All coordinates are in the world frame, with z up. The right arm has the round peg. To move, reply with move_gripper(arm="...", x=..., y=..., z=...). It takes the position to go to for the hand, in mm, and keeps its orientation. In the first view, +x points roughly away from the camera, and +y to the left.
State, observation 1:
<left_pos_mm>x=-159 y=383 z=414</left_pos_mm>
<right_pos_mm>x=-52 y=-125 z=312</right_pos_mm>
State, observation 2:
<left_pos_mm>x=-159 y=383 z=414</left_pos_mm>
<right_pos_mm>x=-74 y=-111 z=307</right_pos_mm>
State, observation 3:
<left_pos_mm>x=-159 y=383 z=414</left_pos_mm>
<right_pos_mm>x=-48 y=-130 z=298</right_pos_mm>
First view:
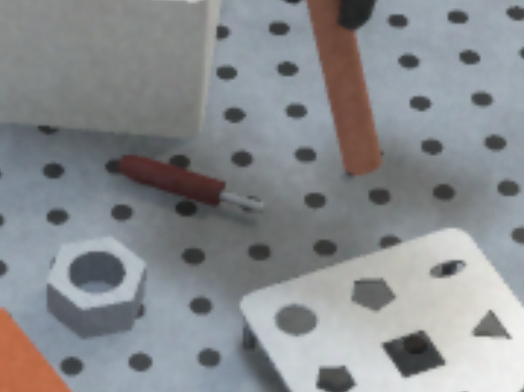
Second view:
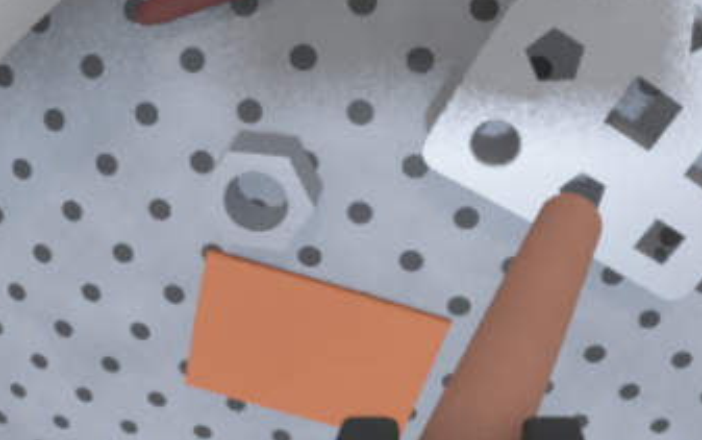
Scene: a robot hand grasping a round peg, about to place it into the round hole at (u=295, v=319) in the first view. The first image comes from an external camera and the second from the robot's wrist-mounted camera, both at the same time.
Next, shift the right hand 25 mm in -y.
move_gripper(arm="right", x=-48, y=-155, z=298)
